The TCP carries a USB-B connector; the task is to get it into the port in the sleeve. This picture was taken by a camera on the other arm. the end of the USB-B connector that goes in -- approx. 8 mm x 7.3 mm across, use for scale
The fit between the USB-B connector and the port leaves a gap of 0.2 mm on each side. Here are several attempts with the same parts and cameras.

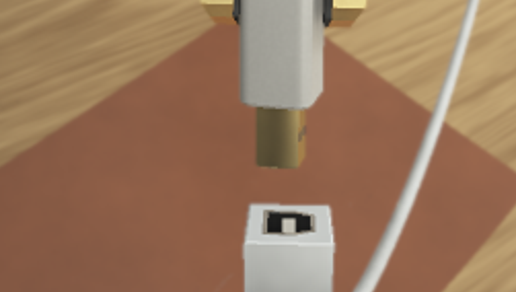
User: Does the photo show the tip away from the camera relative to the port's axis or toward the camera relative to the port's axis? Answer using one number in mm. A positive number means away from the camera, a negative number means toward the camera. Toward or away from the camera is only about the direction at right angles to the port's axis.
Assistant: 3.4
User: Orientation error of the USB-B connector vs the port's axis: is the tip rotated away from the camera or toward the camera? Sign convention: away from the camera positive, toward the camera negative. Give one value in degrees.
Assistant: -0.3

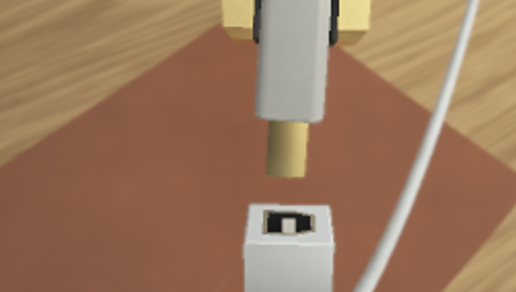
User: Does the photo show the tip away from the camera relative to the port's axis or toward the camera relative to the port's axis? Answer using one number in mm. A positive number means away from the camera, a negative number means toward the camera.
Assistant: 12.2
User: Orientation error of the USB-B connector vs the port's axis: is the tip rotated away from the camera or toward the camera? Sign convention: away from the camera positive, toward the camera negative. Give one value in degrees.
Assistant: -2.0

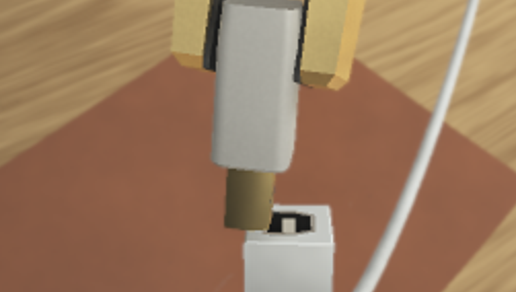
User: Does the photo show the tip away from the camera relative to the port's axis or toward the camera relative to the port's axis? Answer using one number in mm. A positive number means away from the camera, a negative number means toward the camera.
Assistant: -6.0
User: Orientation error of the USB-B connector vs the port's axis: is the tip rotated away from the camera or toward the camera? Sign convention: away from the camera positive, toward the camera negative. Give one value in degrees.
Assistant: -0.8

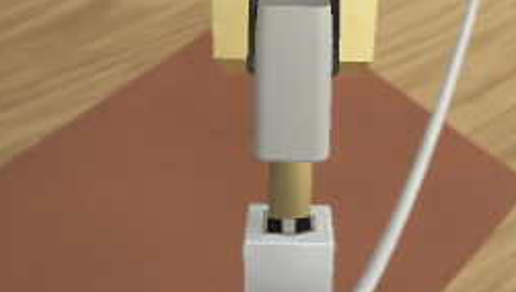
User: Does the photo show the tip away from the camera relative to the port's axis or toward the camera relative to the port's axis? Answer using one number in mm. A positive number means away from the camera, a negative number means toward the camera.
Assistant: 0.0
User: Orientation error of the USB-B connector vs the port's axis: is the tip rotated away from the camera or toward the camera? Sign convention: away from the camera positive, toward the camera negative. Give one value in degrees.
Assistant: 0.0

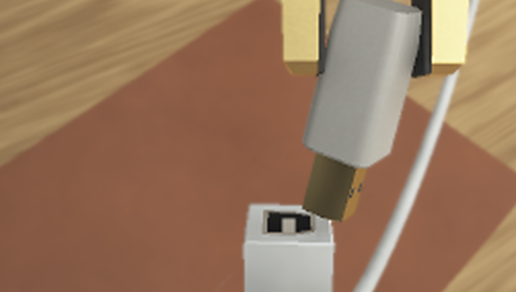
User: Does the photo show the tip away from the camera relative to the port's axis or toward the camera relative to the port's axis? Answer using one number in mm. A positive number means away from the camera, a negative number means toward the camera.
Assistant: -1.8
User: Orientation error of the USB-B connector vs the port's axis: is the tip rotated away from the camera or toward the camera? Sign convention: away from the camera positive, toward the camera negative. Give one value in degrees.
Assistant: -0.4

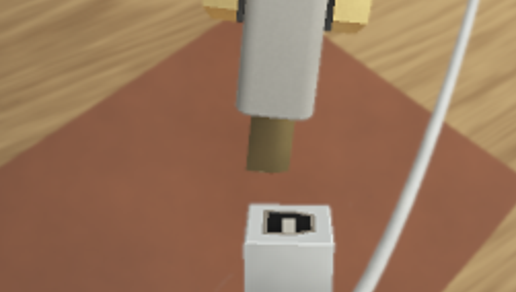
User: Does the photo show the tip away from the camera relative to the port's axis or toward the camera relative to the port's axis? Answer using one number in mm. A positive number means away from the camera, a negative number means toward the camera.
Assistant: 0.2
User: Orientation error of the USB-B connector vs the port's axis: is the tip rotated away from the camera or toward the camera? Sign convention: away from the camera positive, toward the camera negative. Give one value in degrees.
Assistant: 8.5

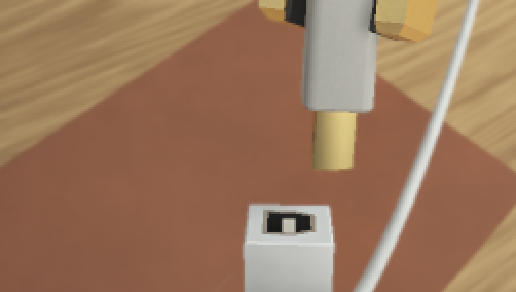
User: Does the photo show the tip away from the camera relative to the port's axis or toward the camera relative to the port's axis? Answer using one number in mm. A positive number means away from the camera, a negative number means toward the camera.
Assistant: 9.5
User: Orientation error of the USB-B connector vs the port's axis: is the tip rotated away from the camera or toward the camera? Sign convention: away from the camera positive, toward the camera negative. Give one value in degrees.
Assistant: -1.7

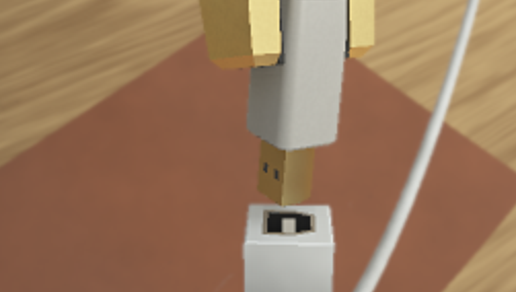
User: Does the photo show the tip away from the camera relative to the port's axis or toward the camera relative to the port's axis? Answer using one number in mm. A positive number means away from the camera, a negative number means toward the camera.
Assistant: 4.7
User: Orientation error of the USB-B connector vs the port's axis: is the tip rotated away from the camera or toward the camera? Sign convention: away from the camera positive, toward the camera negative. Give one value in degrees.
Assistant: 0.0
